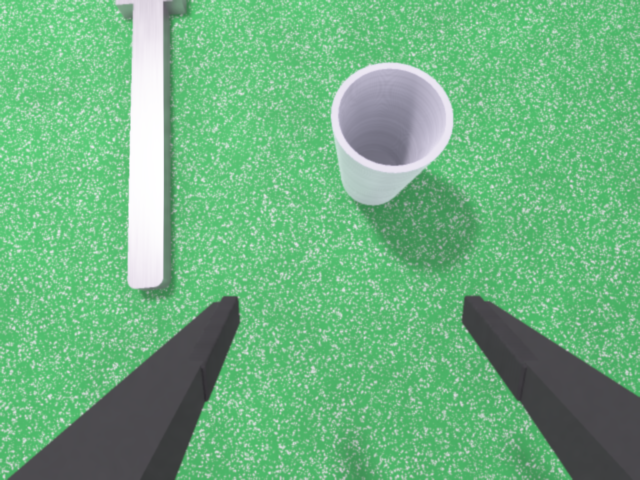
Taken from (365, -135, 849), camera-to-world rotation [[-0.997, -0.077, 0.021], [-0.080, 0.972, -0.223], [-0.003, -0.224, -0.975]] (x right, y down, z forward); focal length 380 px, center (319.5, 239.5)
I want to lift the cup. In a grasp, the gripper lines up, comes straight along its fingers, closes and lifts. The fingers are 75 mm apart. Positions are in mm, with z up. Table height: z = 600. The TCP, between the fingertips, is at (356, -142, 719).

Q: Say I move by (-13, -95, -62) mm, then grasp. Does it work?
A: Yes
